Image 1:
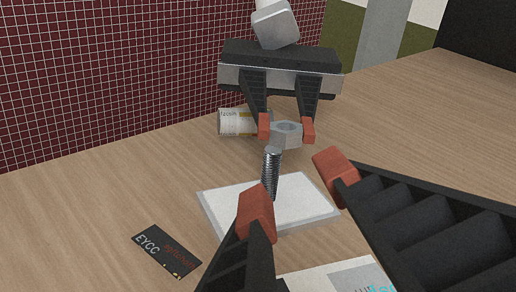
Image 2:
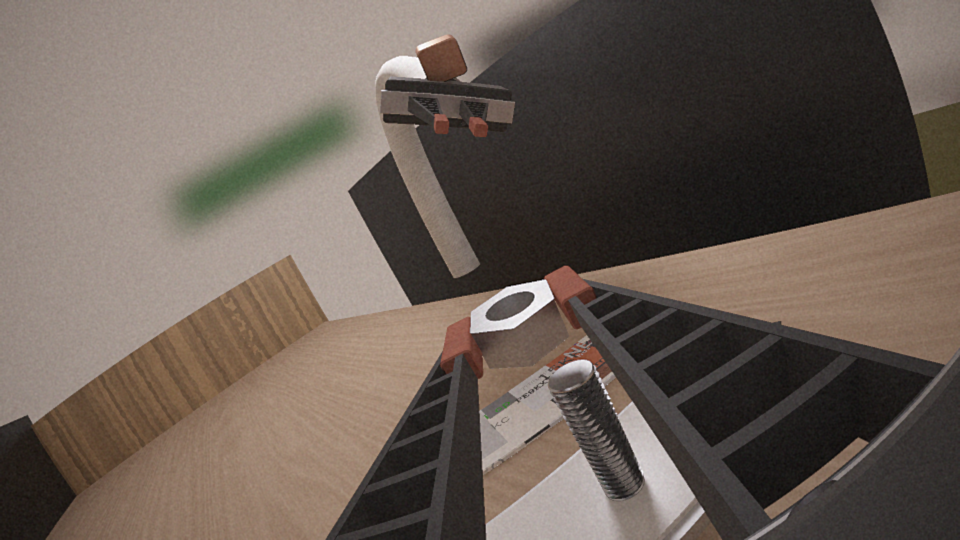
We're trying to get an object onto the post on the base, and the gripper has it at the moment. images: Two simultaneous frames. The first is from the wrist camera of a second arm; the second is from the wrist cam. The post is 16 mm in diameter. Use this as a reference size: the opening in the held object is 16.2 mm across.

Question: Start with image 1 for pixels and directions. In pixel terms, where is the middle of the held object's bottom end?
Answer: (285, 142)
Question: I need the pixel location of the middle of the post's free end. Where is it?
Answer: (273, 149)
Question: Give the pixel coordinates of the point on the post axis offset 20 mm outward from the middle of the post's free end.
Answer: (276, 128)
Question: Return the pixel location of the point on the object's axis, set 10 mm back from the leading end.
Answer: (285, 130)
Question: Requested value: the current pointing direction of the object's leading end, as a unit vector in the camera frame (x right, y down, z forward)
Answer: [-0.05, 0.90, 0.42]
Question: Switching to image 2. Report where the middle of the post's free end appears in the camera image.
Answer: (570, 374)
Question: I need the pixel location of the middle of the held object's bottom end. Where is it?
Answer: (527, 341)
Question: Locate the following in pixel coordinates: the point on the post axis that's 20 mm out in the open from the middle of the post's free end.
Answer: (542, 319)
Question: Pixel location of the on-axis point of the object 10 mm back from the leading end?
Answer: (514, 315)
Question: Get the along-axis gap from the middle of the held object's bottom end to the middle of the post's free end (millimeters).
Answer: 13 mm
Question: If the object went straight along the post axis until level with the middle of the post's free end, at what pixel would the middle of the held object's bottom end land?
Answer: (544, 373)
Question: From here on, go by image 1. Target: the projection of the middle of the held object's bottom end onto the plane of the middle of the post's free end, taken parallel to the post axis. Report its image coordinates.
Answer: (282, 155)
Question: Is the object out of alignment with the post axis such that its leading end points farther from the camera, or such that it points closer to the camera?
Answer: closer
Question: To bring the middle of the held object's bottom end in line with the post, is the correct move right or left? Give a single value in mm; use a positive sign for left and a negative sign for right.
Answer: 8
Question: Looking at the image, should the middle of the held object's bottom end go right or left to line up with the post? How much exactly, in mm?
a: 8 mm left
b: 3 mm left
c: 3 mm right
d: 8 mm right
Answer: a
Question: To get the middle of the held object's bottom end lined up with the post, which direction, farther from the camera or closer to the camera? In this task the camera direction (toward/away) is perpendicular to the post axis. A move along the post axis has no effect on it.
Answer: farther
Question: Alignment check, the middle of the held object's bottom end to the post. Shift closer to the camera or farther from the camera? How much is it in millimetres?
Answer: farther, 8 mm
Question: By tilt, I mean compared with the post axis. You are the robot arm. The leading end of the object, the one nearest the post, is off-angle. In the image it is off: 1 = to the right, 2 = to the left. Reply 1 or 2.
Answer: 1
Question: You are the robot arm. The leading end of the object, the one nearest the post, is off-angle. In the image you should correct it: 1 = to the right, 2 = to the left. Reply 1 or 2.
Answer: 2
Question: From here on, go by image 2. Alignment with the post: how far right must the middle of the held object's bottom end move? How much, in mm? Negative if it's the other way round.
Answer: 7
